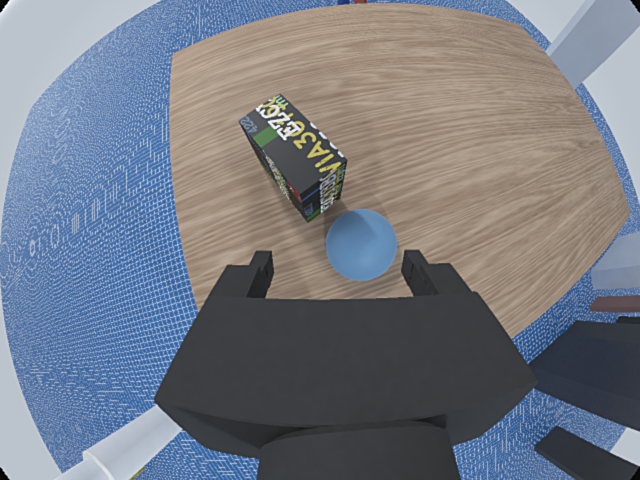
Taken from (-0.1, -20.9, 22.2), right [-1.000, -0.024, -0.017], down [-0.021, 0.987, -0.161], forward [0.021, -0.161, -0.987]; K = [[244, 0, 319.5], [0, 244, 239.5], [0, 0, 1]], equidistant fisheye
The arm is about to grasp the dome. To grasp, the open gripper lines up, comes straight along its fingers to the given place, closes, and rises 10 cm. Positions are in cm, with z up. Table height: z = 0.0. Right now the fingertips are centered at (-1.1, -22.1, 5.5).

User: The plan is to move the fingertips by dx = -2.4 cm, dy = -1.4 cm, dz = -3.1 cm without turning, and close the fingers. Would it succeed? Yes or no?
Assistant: No

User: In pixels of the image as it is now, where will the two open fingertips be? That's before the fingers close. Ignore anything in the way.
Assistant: (310, 248) and (416, 247)

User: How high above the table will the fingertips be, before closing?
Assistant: 2.4 cm
